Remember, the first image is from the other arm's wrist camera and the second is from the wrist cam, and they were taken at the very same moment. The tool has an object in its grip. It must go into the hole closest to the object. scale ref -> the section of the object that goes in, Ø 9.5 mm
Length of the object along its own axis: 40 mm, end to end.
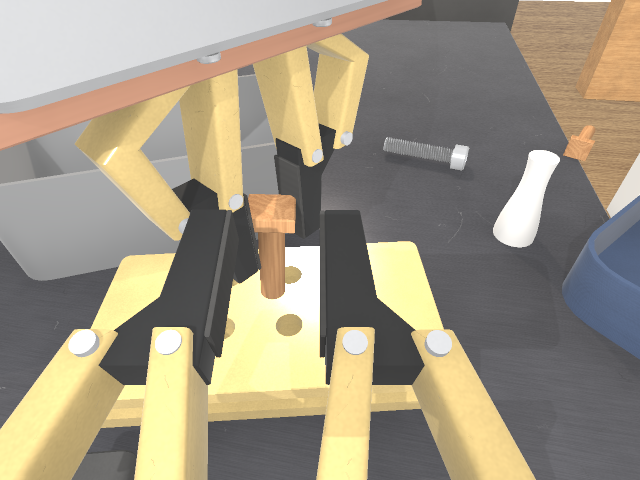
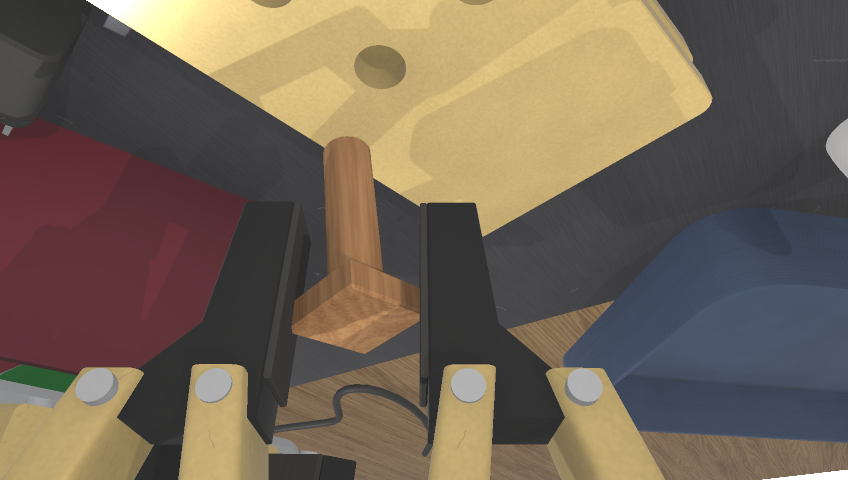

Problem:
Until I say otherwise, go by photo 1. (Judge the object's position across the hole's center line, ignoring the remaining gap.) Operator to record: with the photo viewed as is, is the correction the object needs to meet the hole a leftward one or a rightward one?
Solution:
Rightward
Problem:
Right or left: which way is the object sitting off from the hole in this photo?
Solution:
left
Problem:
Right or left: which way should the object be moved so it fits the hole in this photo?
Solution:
right
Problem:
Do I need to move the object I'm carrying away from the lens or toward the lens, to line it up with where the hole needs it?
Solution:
I need to move it away from the lens.
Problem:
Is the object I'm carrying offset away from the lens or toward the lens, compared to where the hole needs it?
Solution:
It's offset toward the lens.
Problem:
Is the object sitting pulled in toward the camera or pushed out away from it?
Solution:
Pulled in toward the camera, 3.1 mm.
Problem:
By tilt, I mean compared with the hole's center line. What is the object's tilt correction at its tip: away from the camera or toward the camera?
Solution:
The tip needs 5° away from the camera.
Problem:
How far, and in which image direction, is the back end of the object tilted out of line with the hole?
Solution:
6° to the right
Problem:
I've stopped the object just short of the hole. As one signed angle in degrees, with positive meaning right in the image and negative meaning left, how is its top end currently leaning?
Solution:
6°
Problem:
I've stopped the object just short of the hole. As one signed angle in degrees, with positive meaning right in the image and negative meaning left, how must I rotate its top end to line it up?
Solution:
-6°
